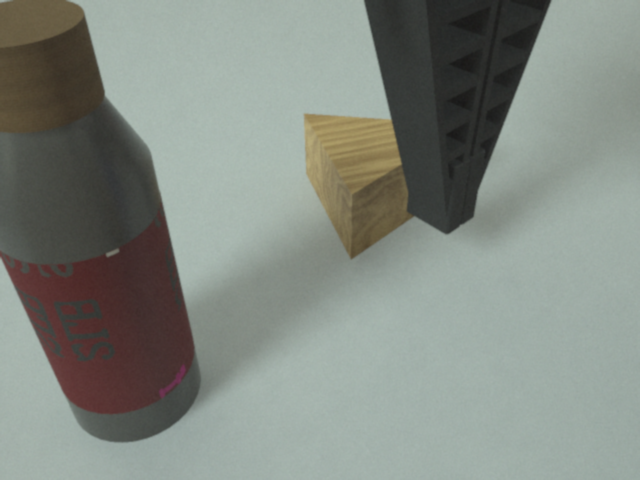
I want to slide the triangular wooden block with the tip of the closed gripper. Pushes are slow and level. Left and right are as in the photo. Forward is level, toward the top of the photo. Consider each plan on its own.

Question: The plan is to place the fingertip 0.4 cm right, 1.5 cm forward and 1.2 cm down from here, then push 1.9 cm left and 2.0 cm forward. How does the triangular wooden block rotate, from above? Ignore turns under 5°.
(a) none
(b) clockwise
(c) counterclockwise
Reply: a

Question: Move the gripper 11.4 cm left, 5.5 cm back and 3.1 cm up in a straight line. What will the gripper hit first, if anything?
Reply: The bottle
